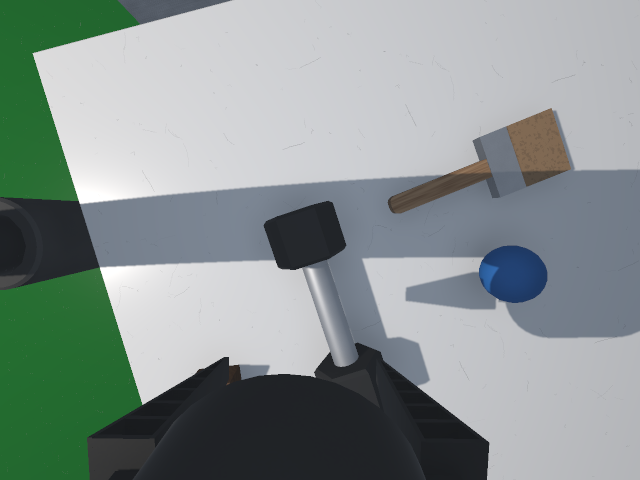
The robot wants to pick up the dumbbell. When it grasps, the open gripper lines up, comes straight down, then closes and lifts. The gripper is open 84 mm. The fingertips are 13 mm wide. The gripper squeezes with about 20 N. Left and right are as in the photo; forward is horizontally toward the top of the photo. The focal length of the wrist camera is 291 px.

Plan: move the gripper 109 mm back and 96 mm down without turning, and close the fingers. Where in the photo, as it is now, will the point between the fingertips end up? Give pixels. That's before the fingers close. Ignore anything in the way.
(309, 425)

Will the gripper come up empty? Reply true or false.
true

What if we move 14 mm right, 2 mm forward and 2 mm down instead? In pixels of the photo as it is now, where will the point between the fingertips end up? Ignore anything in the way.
(327, 363)

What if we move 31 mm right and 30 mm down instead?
(351, 345)

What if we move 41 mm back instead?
(302, 436)
